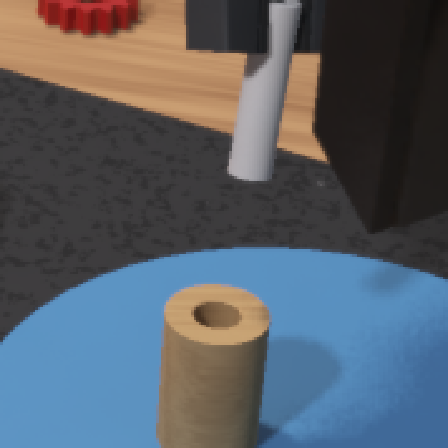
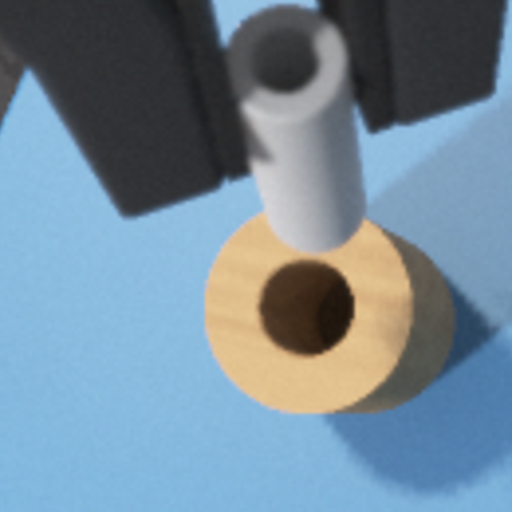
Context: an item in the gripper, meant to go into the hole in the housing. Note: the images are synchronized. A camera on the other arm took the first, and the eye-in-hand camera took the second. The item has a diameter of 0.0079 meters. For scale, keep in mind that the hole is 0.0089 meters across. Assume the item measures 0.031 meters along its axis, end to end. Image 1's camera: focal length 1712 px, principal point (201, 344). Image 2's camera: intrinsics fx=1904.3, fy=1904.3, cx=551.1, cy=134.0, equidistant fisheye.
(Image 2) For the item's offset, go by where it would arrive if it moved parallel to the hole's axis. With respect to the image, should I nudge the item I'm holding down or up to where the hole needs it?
down
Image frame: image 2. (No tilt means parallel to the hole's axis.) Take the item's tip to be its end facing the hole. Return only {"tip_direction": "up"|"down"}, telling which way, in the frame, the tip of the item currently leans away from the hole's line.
{"tip_direction": "down"}
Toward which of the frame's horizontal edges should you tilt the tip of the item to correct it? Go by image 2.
Toward the top edge
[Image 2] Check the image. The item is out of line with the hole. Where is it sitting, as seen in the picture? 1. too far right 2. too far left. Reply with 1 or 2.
1
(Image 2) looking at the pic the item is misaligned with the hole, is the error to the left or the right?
to the right
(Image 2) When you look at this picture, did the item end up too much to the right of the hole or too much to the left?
right
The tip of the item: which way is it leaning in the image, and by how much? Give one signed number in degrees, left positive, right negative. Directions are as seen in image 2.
8°
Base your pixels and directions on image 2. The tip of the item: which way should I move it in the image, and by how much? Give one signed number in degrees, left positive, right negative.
-8°
